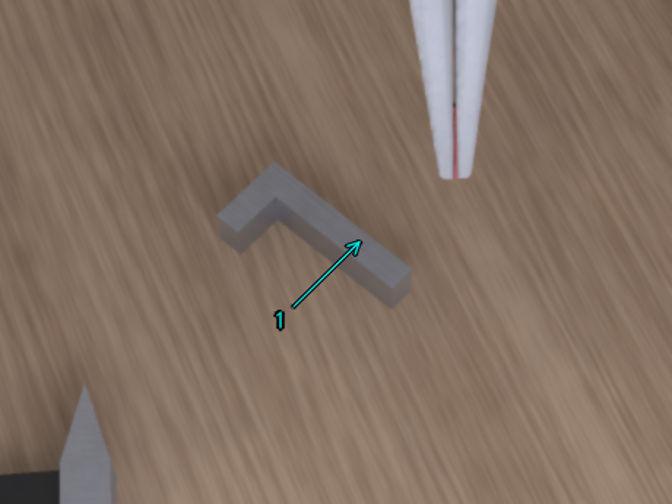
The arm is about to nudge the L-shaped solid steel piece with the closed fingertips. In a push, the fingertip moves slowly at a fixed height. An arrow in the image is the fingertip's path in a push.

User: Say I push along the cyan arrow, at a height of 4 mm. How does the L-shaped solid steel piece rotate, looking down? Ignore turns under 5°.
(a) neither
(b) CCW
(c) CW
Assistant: b
